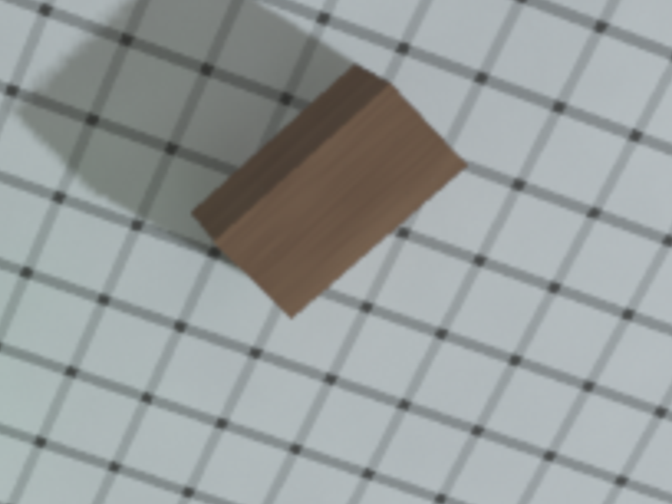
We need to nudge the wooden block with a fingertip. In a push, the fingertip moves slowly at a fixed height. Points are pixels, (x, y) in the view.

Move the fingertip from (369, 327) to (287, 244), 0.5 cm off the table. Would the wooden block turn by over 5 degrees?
Yes.
